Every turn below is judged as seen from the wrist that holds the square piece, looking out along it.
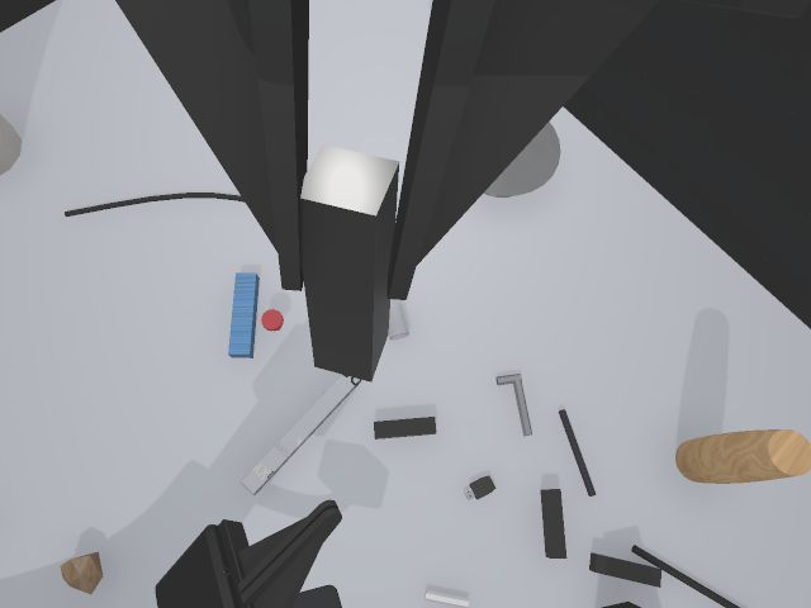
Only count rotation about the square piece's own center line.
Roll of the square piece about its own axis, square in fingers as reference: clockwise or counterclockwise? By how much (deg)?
clockwise, 14.7 degrees
